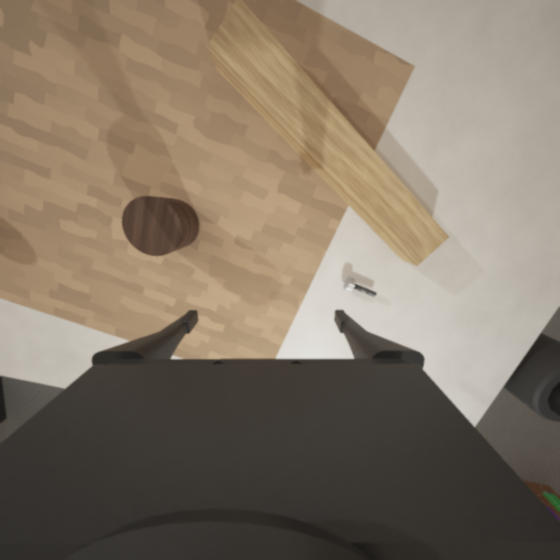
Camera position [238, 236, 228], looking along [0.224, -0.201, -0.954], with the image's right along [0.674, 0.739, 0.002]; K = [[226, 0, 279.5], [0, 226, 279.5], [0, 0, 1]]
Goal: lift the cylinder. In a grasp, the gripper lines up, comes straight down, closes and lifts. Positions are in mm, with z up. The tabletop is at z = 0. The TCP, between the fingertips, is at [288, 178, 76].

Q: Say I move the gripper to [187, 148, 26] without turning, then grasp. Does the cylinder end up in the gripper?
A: Yes.

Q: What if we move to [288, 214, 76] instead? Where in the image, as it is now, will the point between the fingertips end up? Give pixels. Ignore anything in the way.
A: [303, 284]

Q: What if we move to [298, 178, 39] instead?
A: [276, 305]
